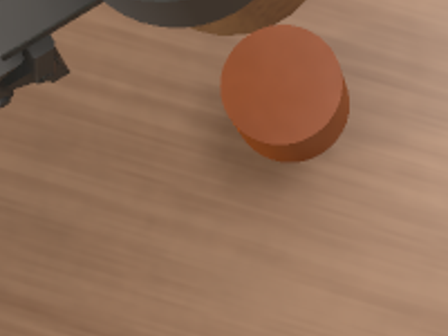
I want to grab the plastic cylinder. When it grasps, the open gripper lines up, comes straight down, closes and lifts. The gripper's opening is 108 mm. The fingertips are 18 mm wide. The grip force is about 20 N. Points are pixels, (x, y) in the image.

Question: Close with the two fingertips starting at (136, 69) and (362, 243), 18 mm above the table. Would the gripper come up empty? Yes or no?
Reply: Yes
